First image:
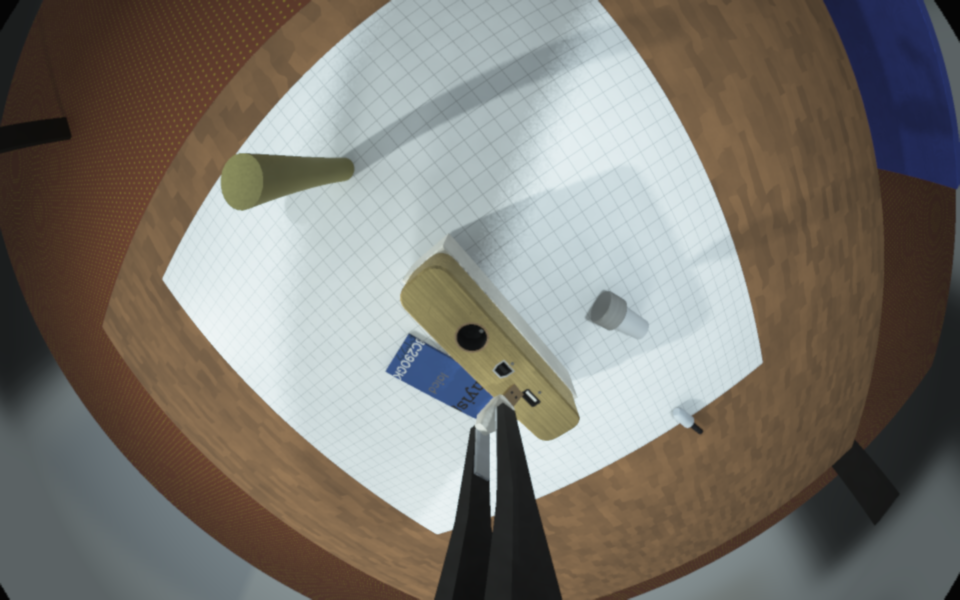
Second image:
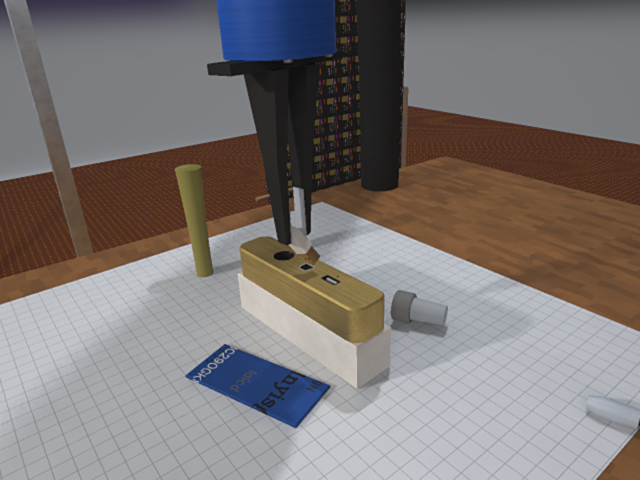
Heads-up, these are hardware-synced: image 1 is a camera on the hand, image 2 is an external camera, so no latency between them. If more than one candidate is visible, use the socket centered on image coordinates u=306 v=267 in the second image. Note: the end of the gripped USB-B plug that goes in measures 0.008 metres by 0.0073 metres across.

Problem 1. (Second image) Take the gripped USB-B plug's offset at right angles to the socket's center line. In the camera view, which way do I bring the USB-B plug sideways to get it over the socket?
To the left

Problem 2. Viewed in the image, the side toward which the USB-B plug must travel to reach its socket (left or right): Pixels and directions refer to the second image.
Left

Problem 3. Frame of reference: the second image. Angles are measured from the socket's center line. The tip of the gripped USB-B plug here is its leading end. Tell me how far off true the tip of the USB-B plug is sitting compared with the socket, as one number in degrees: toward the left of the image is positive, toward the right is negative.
-33°

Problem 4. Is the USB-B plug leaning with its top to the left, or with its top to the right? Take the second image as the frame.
Top to the left

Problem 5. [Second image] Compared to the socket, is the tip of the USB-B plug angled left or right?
Right.

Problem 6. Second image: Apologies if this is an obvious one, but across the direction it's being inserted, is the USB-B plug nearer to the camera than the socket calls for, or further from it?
nearer

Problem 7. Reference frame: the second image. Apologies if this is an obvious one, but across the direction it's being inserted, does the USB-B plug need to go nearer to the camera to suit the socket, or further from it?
further

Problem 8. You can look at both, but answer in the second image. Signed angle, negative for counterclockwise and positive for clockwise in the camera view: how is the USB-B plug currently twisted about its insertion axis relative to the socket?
-8°

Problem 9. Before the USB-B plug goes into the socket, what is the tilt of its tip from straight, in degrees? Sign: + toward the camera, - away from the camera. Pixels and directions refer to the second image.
-7°
